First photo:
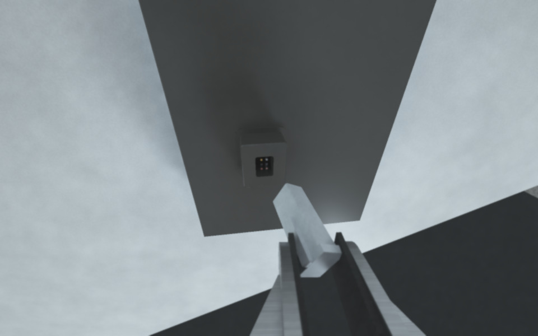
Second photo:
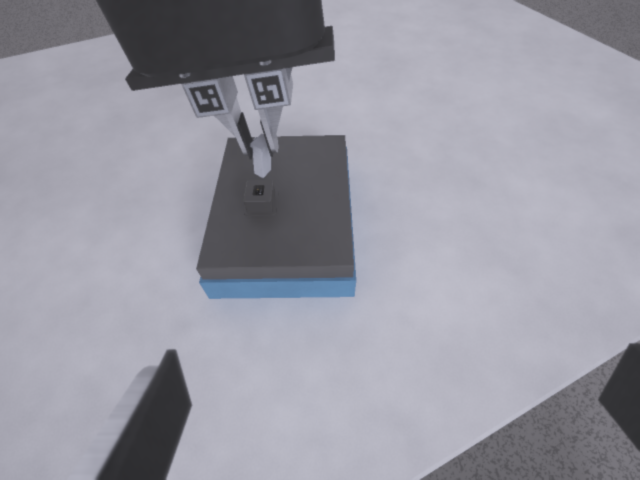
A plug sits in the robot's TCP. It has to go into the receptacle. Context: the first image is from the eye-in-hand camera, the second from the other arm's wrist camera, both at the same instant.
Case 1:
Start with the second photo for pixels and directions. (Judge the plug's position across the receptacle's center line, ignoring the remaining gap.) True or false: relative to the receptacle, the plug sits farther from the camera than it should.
False
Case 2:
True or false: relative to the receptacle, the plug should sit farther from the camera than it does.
True
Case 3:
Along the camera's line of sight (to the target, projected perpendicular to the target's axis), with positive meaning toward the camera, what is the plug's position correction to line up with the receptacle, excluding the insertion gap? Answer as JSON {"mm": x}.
{"mm": -2.0}
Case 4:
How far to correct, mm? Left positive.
4.9 mm
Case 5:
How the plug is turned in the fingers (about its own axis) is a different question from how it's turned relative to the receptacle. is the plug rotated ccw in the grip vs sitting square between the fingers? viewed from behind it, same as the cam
no
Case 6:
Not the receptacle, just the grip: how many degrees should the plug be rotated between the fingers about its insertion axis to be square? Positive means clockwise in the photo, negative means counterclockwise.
-31°
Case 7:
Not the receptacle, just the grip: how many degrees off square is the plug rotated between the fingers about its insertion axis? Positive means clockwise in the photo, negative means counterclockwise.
31°
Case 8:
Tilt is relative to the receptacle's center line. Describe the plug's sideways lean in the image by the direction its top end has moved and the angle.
Right, 6°
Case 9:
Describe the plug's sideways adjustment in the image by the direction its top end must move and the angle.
Left, 6°
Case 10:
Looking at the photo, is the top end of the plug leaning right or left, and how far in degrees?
Right, 6°
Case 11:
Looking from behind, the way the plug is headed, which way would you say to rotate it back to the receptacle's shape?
Counterclockwise.
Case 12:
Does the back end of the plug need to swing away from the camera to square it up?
Yes
